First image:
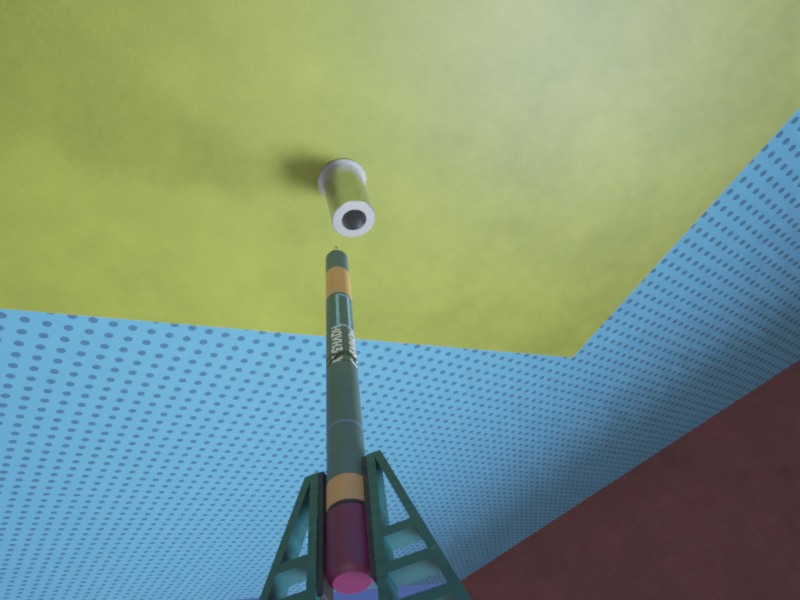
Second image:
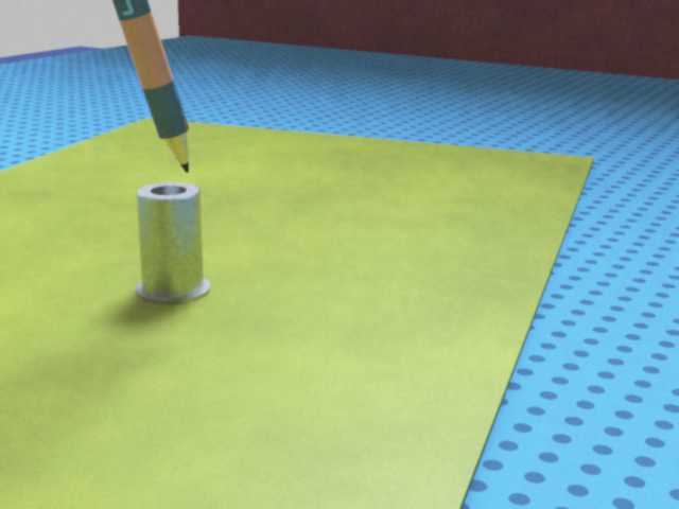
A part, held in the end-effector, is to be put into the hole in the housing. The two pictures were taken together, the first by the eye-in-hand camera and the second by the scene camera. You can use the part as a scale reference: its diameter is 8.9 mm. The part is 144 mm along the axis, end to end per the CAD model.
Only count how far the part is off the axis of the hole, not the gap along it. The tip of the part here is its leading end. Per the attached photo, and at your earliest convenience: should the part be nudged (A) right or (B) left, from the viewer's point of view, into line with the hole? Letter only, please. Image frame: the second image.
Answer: B
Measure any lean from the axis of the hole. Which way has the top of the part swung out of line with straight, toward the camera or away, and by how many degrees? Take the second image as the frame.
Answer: Toward the camera, 5°
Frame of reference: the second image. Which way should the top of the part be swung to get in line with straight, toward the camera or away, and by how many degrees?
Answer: Away from the camera, 5°
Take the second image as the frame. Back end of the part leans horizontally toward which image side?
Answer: Left
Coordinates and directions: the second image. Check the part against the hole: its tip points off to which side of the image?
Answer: Right
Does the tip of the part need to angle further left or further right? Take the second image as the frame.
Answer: Further left
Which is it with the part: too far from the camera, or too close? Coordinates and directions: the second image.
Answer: Too close to the camera, 10.2 mm.
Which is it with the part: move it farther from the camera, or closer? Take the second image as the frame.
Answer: Move it farther from the camera, 10.2 mm.
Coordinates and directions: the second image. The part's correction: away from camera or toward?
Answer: Away from the camera.
